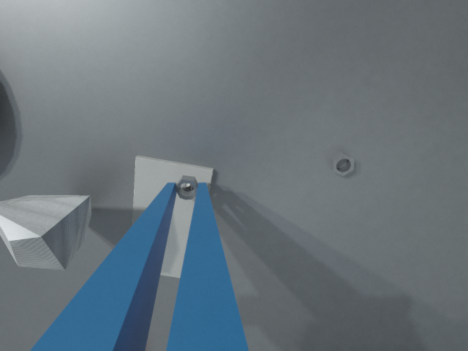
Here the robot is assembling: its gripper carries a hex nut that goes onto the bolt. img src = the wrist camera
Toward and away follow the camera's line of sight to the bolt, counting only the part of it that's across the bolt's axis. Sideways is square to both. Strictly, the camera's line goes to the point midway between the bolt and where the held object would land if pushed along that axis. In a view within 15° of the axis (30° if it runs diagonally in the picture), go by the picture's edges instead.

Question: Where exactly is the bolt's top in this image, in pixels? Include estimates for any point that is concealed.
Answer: (185, 194)
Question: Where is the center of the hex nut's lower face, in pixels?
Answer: (187, 184)
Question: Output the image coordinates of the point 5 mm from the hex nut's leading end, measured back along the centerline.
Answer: (186, 189)
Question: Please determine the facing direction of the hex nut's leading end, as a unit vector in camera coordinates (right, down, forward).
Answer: [0.00, -0.41, 0.91]
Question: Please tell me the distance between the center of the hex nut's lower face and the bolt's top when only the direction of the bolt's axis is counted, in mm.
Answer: 0.4
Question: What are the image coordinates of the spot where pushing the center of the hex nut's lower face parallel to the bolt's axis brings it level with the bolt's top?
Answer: (188, 184)
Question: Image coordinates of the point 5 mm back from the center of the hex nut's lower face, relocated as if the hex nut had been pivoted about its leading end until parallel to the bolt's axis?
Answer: (186, 189)
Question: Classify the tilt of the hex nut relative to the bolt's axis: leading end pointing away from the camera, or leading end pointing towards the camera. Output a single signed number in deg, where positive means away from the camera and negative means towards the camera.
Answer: -1
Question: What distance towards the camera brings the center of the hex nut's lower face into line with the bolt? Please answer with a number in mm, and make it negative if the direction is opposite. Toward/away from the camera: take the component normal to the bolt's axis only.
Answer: -5.5
